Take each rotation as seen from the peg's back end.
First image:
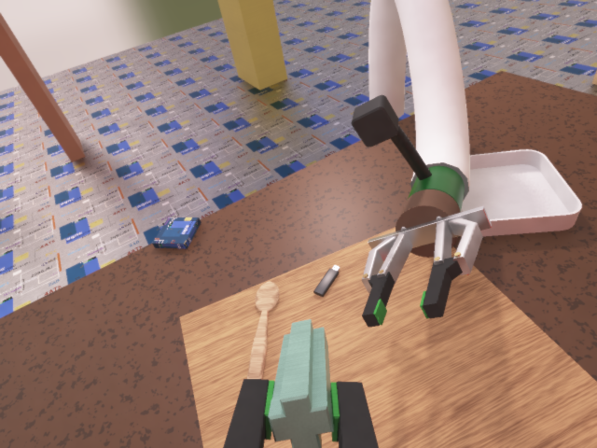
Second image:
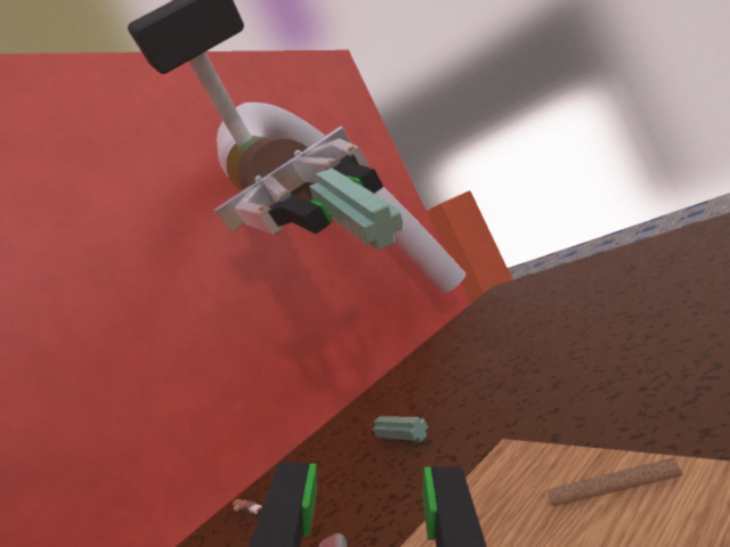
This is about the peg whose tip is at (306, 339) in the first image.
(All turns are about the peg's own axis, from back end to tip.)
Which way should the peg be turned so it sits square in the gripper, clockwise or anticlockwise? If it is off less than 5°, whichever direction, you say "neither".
Clockwise
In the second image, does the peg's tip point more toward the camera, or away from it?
Toward
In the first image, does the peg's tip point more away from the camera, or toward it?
Away
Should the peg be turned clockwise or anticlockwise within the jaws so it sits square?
Clockwise
